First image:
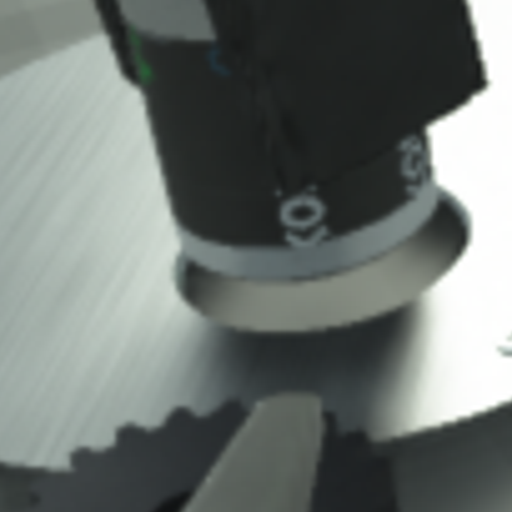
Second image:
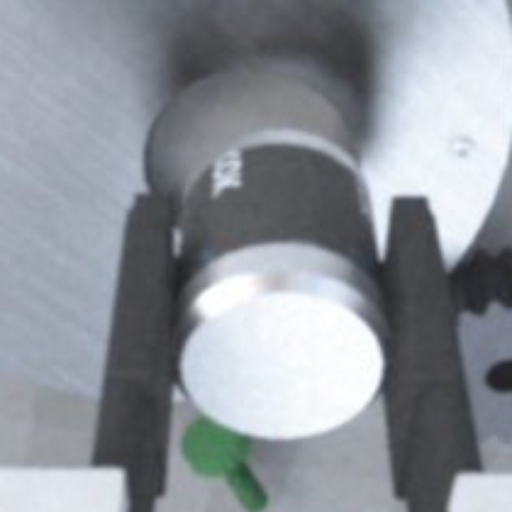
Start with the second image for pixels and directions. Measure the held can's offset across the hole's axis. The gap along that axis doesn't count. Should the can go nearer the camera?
Yes
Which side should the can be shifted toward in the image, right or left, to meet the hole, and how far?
Left, 4.2 mm
